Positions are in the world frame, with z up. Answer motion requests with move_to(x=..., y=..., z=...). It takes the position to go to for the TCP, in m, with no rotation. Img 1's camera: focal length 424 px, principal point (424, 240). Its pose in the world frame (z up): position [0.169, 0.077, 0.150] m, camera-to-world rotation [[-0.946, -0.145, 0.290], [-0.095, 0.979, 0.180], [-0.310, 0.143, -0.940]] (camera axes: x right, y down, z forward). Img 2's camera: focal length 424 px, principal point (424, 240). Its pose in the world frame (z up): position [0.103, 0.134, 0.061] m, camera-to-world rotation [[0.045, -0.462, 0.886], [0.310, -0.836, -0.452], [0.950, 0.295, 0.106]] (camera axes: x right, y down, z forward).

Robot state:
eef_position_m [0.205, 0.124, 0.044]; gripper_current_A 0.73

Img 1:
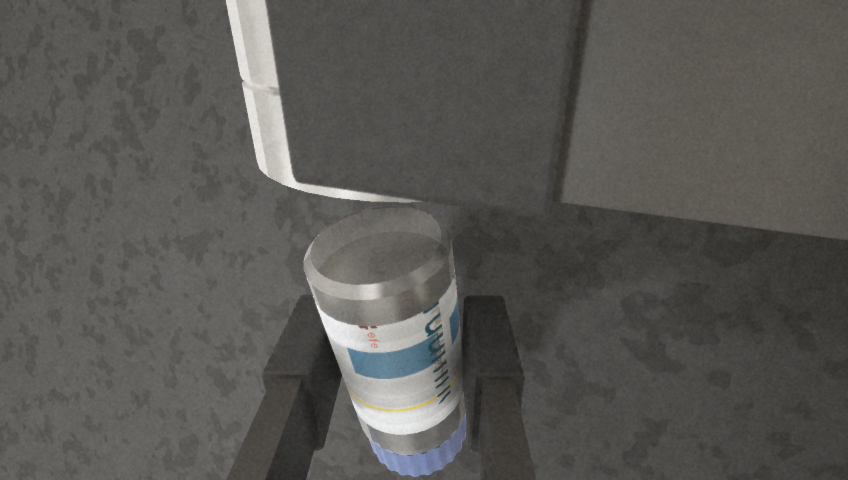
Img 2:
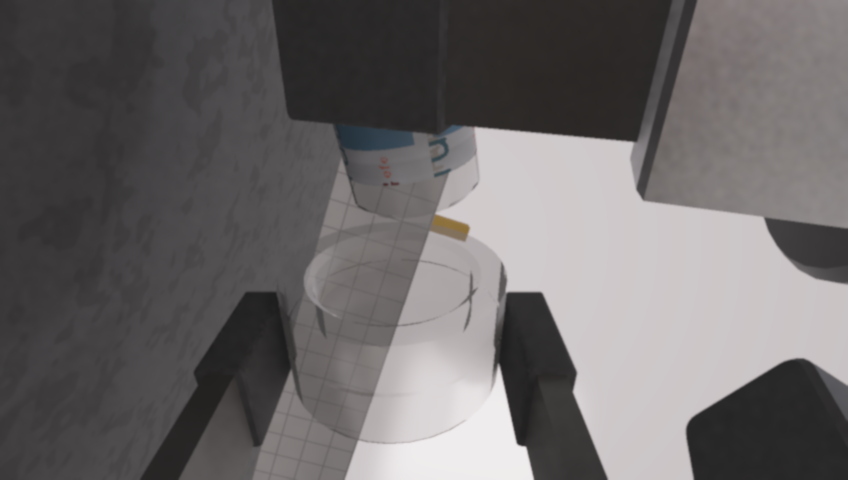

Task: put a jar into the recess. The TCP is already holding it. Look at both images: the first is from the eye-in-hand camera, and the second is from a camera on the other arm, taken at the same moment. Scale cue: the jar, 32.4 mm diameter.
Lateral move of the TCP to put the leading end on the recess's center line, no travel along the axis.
move_to(x=0.198, y=0.122, z=0.038)
